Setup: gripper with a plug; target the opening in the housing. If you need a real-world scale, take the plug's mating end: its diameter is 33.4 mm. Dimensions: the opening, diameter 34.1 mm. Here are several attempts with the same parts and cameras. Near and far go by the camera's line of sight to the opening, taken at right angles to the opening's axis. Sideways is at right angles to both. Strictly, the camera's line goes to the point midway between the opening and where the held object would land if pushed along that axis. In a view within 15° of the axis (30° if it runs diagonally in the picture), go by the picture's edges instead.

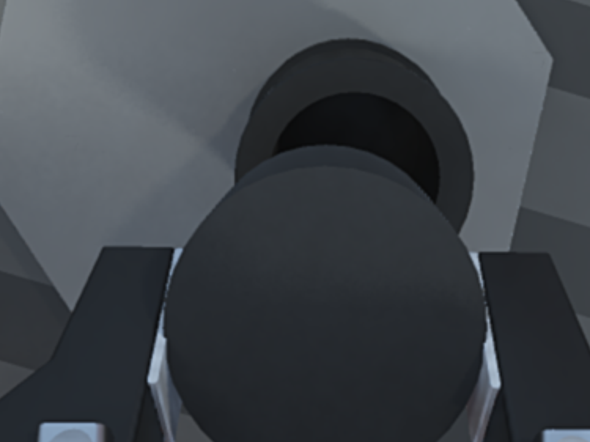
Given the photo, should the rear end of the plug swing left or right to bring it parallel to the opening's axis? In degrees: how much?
0°
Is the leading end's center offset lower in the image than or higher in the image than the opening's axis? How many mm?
1.6 mm lower
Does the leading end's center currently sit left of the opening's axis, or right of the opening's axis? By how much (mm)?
5.4 mm left
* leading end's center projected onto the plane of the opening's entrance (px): [327, 185]

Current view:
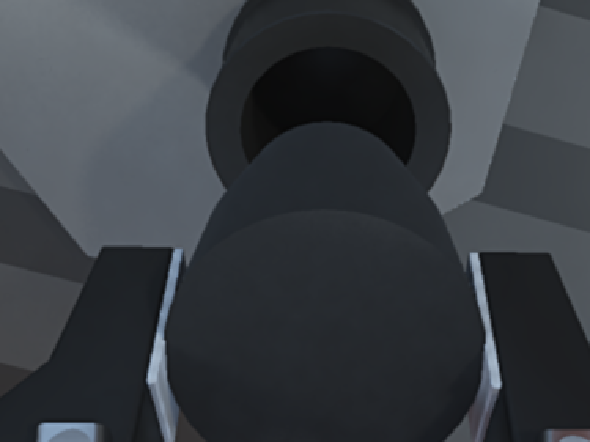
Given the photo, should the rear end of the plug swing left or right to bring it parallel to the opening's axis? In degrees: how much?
0°
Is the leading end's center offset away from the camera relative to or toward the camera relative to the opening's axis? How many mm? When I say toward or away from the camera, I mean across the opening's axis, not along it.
0.0 mm
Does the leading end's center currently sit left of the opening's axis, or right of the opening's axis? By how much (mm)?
0.0 mm
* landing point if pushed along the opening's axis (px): [328, 131]

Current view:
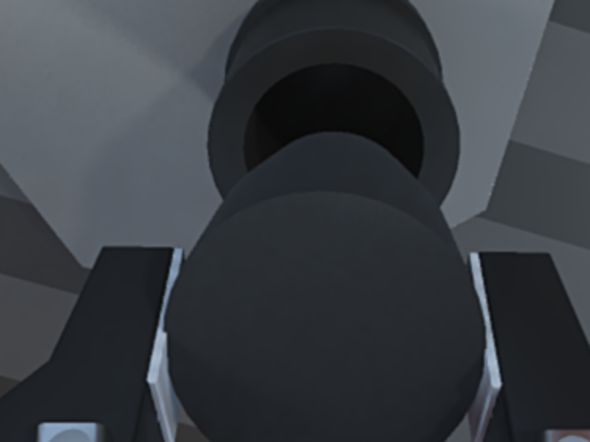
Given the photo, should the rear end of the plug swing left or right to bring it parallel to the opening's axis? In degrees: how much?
2° right
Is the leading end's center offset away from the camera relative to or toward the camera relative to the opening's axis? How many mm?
0.2 mm away
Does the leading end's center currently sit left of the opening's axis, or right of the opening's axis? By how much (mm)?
0.0 mm
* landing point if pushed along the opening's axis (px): [333, 150]

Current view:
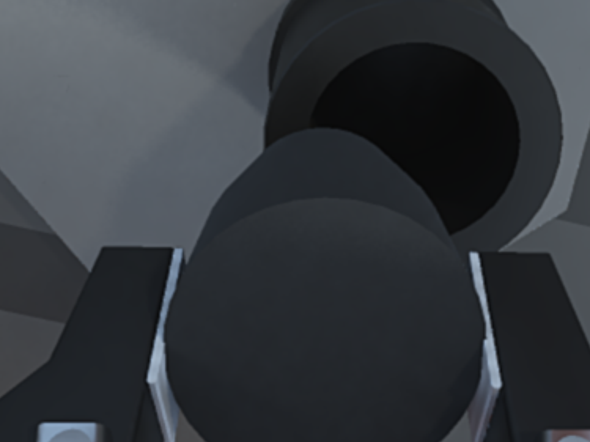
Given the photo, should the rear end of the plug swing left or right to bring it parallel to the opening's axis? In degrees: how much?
1° left
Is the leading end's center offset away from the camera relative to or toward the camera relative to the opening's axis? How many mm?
6.9 mm away
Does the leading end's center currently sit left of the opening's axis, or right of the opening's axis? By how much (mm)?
15.5 mm left
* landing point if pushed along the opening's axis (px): [322, 197]

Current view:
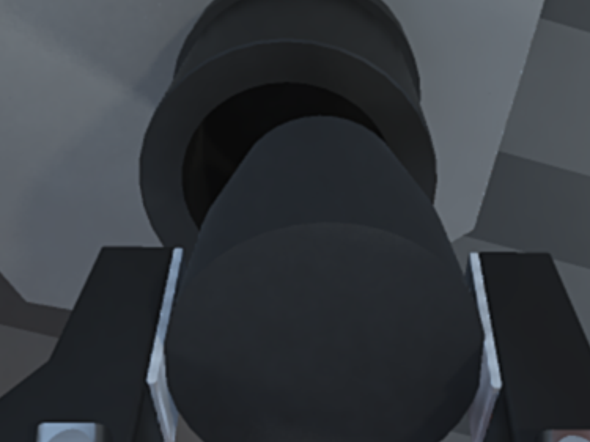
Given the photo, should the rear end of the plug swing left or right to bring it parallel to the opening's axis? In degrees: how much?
1° left
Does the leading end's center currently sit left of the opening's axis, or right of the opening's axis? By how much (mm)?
5.1 mm right
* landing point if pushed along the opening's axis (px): [320, 183]

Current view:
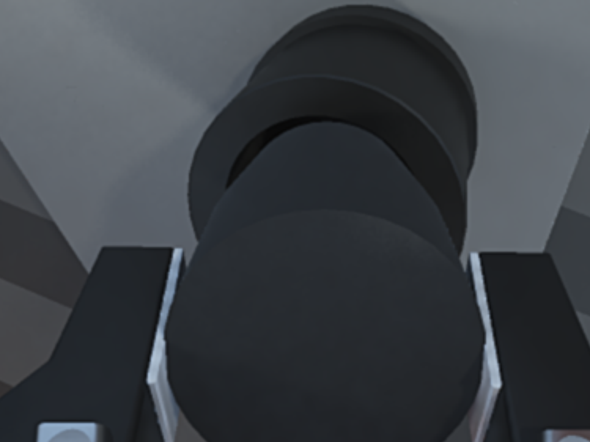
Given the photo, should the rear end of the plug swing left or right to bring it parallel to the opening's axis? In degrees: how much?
10° left
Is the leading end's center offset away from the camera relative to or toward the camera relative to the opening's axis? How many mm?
5.8 mm toward
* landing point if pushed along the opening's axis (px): [334, 182]

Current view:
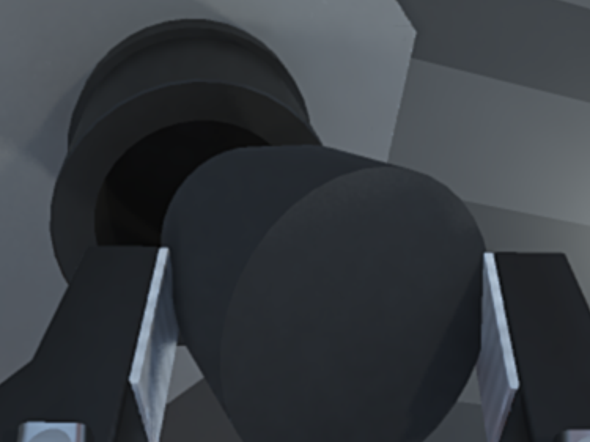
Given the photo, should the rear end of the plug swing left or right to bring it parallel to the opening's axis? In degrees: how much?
18° left
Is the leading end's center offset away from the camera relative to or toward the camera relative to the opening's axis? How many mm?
1.6 mm toward
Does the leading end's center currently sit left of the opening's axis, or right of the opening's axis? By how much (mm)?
6.5 mm right
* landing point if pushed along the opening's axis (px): [237, 201]

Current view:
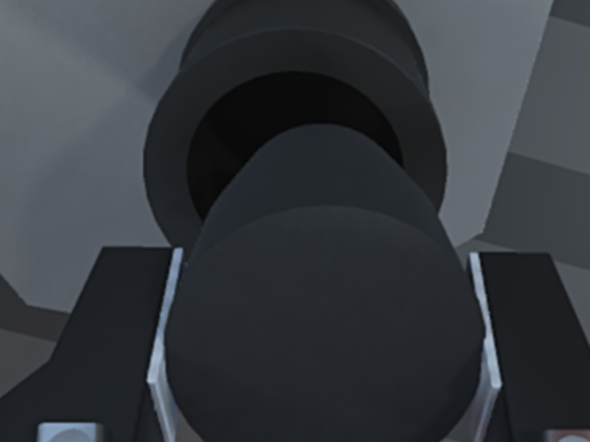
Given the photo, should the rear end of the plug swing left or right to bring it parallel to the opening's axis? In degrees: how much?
1° left
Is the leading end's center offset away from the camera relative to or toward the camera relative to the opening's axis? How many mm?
4.1 mm away
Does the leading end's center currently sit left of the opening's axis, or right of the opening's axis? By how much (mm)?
4.2 mm right
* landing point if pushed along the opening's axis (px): [320, 199]
